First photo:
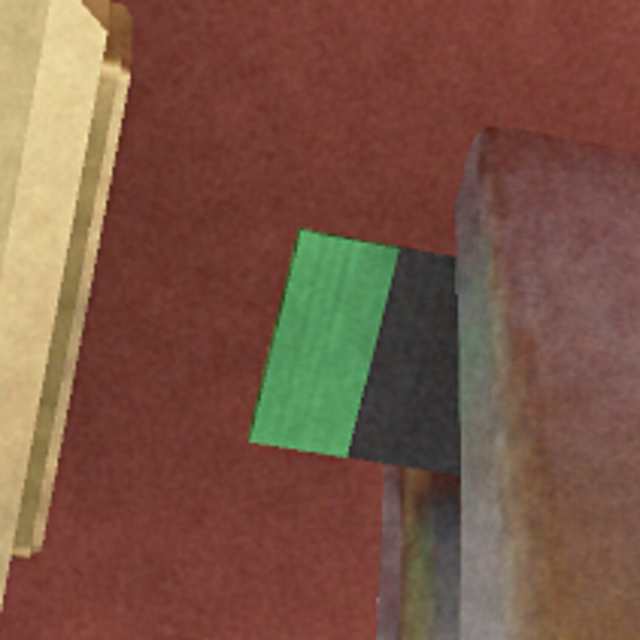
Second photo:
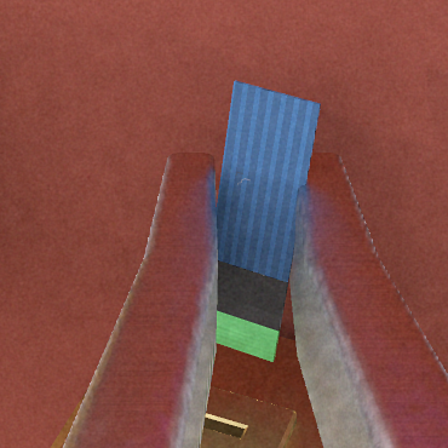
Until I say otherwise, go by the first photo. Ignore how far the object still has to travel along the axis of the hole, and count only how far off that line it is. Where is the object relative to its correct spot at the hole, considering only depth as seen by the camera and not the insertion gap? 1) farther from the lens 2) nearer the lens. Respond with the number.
1

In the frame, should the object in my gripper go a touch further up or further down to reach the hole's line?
up

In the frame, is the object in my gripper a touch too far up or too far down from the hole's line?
down

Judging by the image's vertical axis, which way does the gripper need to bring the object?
Up

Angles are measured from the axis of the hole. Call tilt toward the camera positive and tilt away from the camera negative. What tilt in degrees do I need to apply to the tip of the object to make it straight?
-10°

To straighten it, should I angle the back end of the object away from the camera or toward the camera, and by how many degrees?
Toward the camera, 10 degrees

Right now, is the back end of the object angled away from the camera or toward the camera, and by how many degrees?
Away from the camera, 10 degrees
